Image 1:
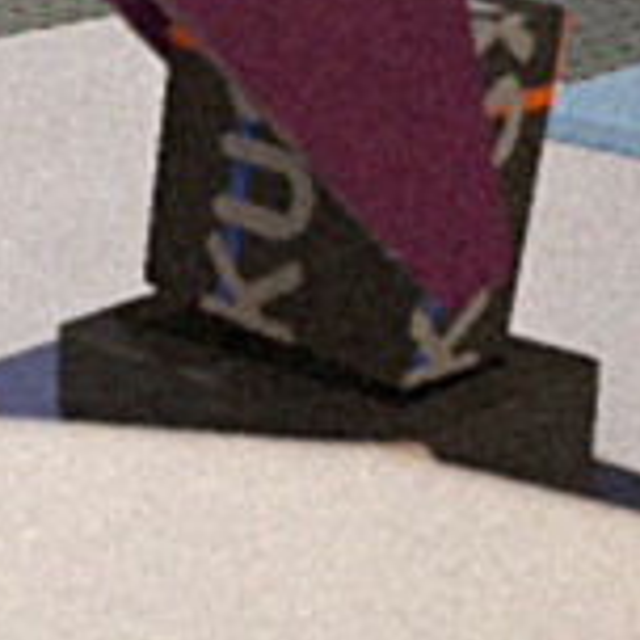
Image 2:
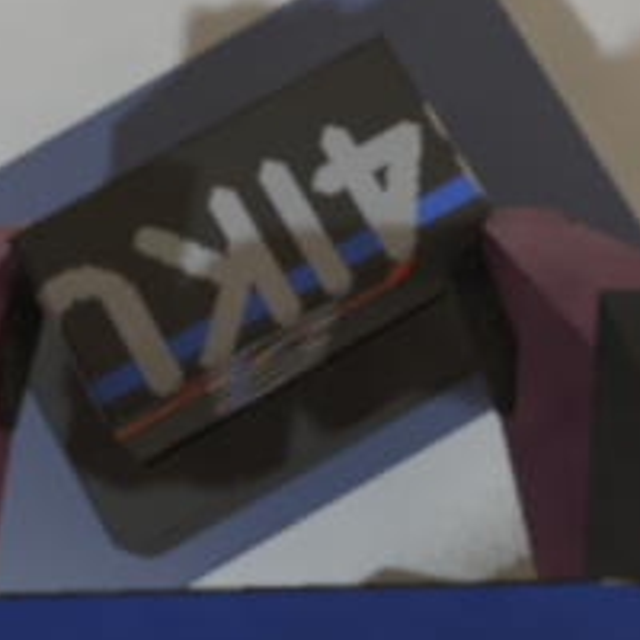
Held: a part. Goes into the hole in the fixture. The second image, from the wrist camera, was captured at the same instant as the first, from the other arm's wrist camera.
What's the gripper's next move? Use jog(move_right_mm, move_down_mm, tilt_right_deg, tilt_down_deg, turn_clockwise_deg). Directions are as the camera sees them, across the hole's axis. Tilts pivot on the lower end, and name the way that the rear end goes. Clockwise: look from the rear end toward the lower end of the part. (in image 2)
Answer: jog(0.2, -0.2, -2, 6, 0)

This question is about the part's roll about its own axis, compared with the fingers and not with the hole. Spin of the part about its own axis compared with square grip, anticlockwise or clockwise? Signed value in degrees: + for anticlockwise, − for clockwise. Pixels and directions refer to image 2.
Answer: 28
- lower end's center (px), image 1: (318, 322)
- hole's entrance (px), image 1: (320, 341)
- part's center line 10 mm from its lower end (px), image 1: (331, 232)
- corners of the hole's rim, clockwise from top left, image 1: (135, 324), (247, 284), (515, 360), (404, 408)
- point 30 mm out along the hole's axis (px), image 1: (327, 63)
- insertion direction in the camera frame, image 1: [0.03, 0.93, 0.38]
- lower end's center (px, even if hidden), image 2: (250, 304)
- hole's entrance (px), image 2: (253, 304)
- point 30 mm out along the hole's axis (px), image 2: (238, 277)
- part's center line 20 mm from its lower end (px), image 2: (249, 265)
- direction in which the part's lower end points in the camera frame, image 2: [0.03, 0.25, 0.97]
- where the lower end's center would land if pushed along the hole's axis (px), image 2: (251, 306)
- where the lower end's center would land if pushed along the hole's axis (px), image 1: (317, 341)
